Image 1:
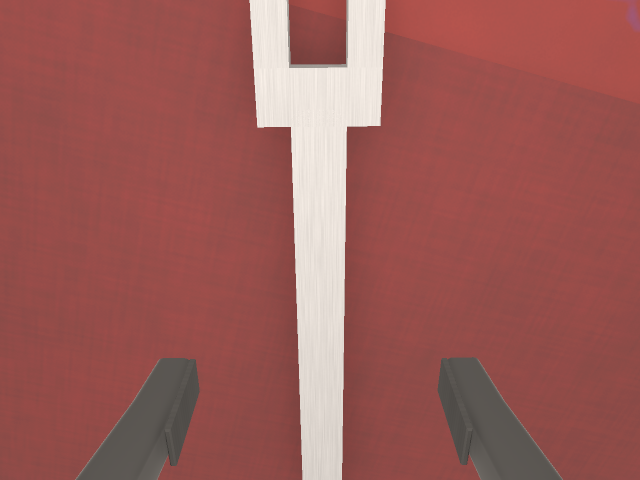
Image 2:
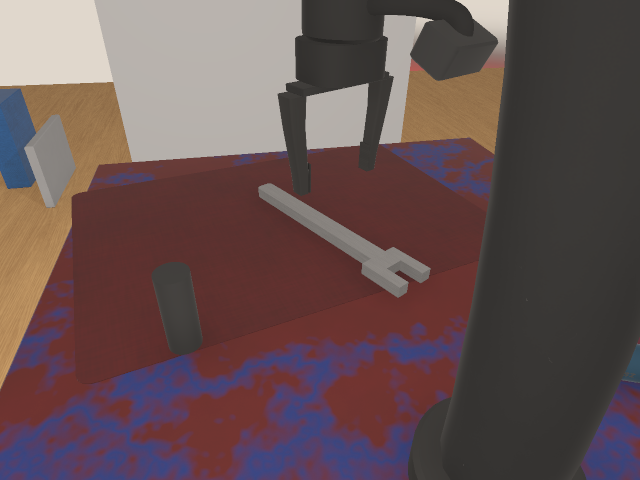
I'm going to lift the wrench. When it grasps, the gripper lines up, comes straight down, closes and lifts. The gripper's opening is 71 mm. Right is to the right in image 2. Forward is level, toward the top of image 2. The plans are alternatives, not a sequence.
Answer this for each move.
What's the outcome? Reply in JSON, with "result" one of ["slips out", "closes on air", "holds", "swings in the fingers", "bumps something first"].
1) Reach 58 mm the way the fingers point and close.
{"result": "holds"}
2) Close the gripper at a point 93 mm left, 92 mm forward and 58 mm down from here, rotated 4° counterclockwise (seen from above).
{"result": "closes on air"}
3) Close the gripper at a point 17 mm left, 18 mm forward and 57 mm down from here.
{"result": "holds"}
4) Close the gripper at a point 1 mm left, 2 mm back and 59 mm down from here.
{"result": "holds"}
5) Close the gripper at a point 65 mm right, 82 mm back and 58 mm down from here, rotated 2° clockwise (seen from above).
{"result": "swings in the fingers"}
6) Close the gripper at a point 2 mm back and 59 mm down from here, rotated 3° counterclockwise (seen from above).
{"result": "holds"}
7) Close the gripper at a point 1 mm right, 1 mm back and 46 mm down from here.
{"result": "closes on air"}
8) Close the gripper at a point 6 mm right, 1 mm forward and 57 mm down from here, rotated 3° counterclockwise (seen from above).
{"result": "holds"}
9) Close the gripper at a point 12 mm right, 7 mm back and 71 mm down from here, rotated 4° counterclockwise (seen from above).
{"result": "bumps something first"}
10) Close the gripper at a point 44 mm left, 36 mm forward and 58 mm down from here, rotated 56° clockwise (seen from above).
{"result": "bumps something first"}
